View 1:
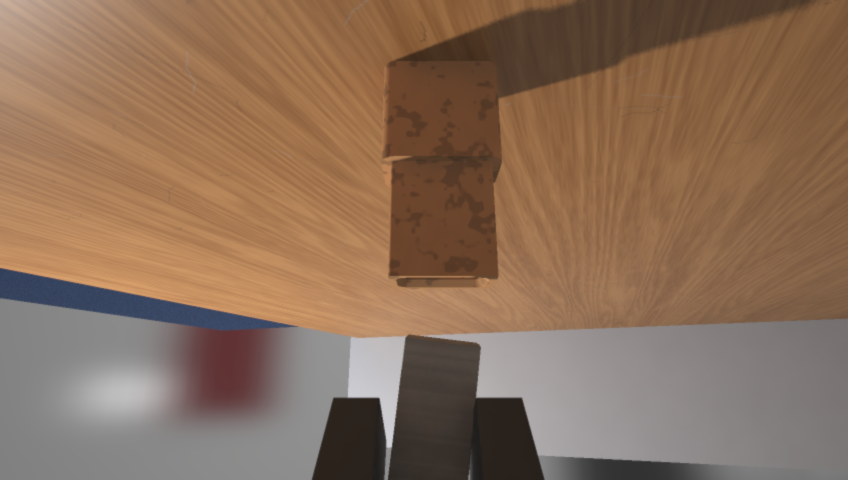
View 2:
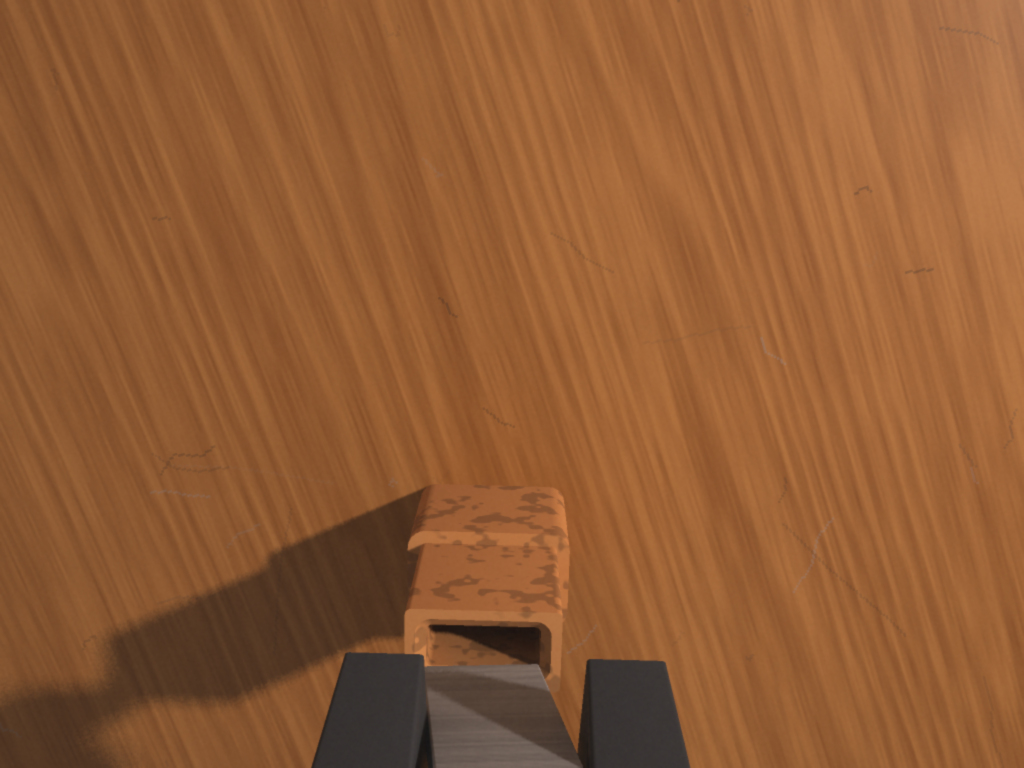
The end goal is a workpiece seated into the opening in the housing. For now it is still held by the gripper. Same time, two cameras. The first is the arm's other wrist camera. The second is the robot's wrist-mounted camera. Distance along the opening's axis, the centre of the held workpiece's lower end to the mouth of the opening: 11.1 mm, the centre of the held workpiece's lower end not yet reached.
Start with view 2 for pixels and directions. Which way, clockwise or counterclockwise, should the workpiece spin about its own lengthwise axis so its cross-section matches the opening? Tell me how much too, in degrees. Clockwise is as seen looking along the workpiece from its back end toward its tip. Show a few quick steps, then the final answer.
Across its tip, its midline runs from (424, 685) to (535, 682)
Matched to the opening, that would run from (424, 685) to (535, 682)
So it's rolled about 0°
=> 0°
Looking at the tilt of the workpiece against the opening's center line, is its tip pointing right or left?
left
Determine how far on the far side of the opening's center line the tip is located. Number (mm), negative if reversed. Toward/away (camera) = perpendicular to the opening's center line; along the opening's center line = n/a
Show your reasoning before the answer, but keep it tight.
View 2: tip at (480, 683), opening at (482, 651)
View 1: tip at (442, 339), opening at (442, 282)
Let g be the gap along the axis, d the offset away from view 2's camera, and s the offset to the right in view 2
s ≈ 0.0 mm
In view 2 it looks 4.0 mm out along the axis: 0.44 g + 0.9 d = 4.0
In view 1 it looks 11.0 mm out along the axis: 0.98 g - 0.22 d - 0.02 s = 11.0
Solving: g = 11.0 mm, d = -0.9 mm
=> -0.9
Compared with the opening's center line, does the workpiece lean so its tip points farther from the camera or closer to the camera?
farther
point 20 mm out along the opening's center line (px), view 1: (443, 387)
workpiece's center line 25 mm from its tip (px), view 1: (428, 474)
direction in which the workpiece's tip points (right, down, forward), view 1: [0.12, -0.98, 0.16]
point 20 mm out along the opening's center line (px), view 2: (477, 728)
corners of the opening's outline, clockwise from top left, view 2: (425, 628), (541, 632), (539, 673), (425, 670)
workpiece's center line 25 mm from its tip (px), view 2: (501, 764)
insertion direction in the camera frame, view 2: [0.00, -0.21, 0.98]
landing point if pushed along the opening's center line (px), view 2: (483, 644)
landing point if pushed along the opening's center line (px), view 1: (442, 283)
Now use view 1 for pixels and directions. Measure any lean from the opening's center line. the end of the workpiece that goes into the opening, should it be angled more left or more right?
left
